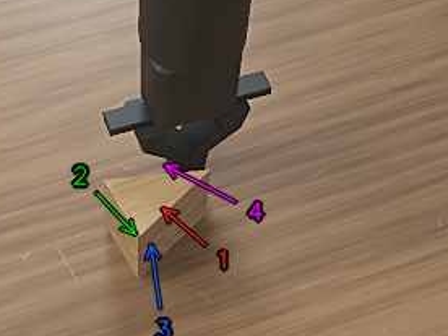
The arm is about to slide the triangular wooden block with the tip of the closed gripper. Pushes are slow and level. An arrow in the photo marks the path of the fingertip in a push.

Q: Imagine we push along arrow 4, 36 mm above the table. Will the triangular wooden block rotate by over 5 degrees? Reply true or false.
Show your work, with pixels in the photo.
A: The push goes from (235, 201) to (165, 165).
In the photo, it goes mostly left.
The center of mass is at (150, 217). Projected to the push's height, it's at (150, 203).
The push's line passes above the center of mass.
Pushing left, above the center of mass, turns it counterclockwise.
Answer: true
